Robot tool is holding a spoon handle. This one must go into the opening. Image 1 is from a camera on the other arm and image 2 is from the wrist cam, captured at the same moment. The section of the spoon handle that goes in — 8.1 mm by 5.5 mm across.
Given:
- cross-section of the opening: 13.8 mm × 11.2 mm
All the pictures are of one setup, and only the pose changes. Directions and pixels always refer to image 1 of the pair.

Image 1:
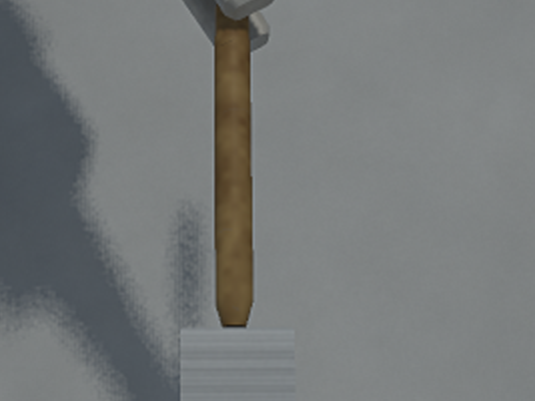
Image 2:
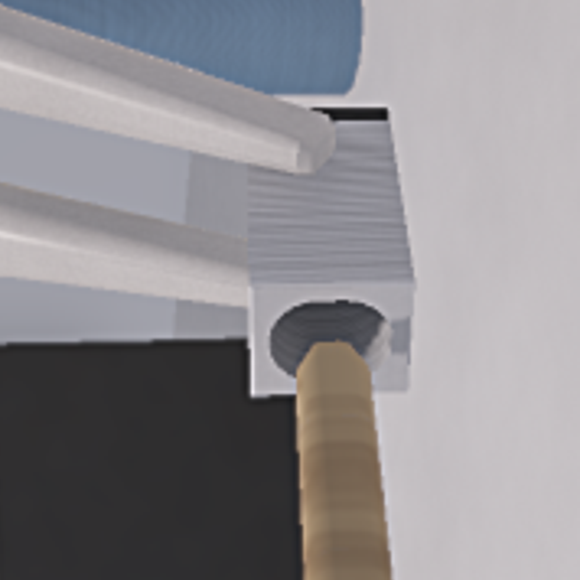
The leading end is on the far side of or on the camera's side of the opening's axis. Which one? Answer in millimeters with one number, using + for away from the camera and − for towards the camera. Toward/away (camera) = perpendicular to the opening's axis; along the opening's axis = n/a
0
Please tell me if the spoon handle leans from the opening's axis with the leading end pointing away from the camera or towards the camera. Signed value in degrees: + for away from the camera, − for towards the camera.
0
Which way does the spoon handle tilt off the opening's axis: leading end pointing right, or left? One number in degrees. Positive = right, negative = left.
0
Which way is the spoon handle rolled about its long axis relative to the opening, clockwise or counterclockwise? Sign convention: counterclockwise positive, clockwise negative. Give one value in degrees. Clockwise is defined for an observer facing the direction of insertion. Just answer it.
0
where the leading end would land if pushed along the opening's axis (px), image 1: (234, 342)

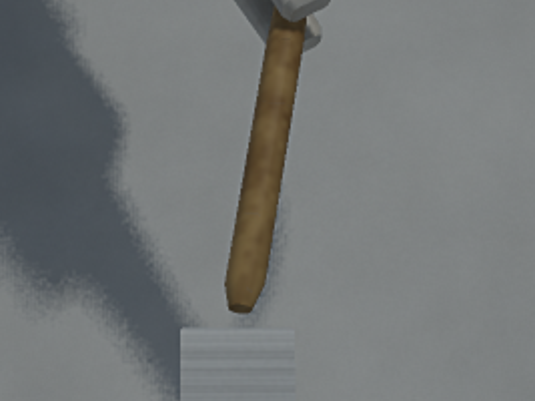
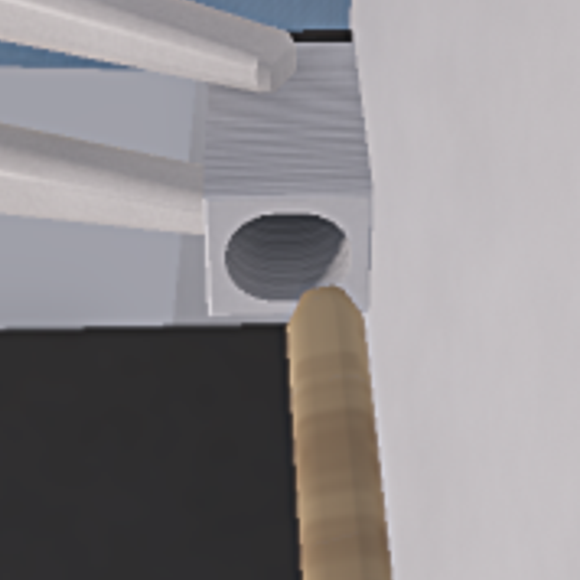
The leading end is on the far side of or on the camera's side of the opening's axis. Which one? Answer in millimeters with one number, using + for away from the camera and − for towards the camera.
+4
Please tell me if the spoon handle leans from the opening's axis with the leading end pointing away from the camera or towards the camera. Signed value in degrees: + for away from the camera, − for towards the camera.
-2
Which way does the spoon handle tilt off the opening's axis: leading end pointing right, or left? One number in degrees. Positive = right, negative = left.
-10
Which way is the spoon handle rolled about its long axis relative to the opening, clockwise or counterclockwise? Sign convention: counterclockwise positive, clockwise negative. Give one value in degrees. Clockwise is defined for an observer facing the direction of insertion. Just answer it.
+12
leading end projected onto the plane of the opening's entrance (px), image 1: (240, 347)

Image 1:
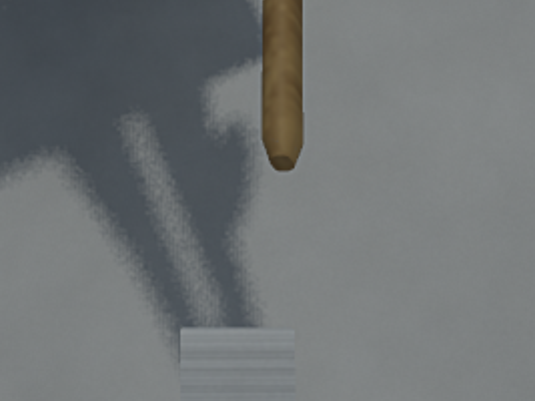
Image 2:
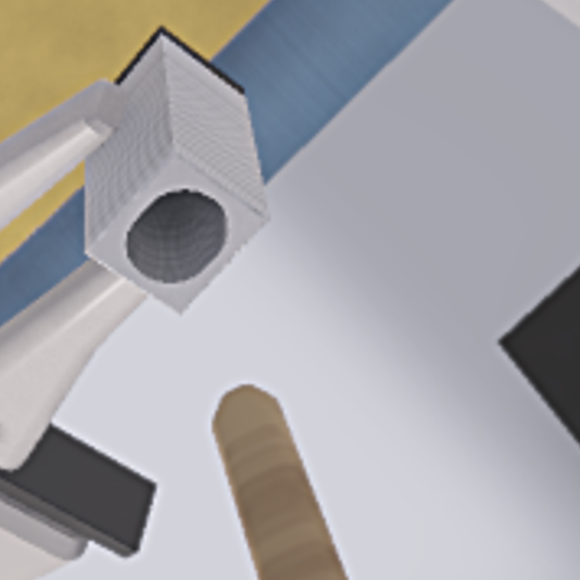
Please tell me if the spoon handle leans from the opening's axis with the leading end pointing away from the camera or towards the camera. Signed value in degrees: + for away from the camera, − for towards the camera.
-7
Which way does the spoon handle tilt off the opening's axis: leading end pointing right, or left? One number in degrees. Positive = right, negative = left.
-2
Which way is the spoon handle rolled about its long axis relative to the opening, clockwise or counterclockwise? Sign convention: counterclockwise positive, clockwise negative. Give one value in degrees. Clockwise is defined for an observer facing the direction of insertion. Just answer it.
-25
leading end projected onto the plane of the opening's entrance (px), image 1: (286, 342)

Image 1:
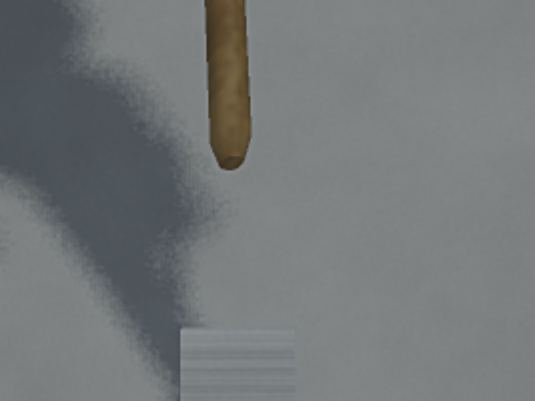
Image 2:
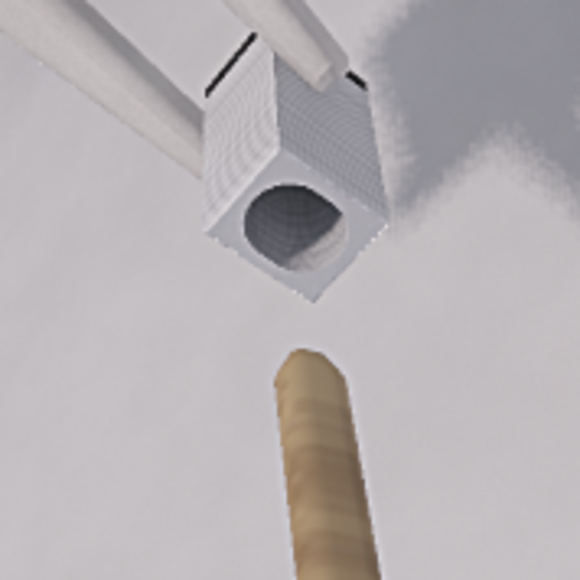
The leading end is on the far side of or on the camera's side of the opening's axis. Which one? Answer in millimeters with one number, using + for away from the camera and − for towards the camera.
0
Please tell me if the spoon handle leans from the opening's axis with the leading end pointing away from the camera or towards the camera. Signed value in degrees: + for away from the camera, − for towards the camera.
-1
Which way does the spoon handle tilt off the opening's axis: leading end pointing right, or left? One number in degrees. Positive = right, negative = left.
+2
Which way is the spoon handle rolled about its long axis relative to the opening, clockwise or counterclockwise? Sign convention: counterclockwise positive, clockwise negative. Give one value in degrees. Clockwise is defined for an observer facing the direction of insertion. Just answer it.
+18
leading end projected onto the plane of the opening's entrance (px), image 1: (233, 342)
